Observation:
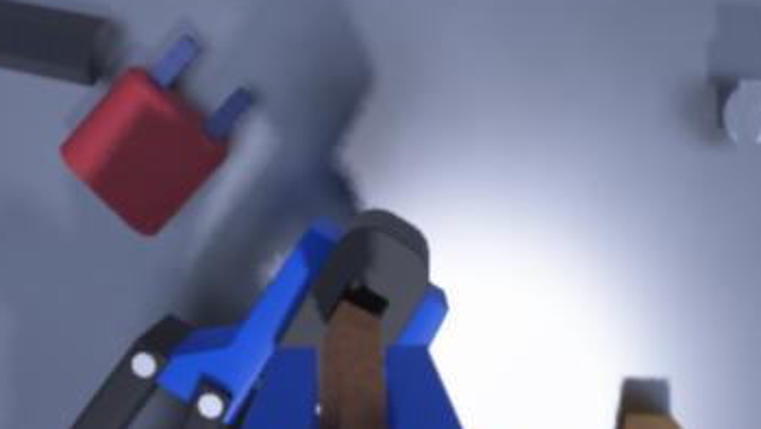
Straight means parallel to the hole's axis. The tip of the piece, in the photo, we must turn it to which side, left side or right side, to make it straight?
right

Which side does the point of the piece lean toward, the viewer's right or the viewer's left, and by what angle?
The viewer's left, 7°

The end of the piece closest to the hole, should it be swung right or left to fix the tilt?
It should be swung right.

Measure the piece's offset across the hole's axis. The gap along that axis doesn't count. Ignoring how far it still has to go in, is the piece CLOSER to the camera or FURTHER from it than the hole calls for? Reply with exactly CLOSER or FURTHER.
FURTHER

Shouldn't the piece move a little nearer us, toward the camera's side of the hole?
Yes

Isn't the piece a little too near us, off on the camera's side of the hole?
No

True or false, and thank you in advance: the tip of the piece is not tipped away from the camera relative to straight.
True

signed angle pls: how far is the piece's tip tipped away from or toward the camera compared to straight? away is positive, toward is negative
-3°
